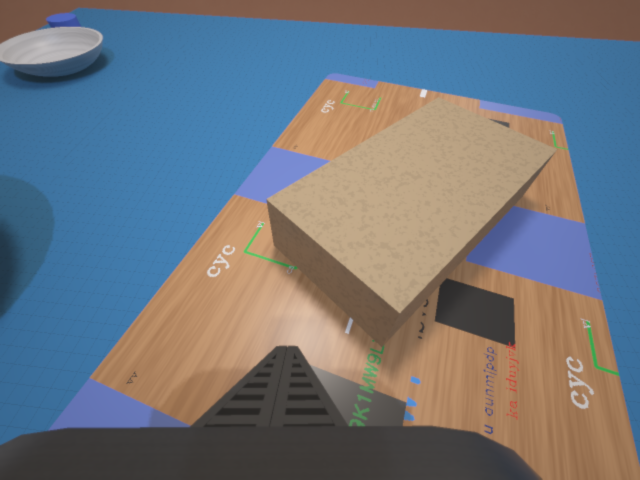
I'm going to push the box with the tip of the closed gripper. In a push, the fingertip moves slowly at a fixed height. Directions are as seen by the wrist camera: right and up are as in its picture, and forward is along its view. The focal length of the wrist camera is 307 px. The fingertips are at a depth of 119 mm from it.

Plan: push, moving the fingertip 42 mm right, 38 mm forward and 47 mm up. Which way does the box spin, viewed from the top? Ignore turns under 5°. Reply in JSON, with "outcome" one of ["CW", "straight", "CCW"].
{"outcome": "straight"}
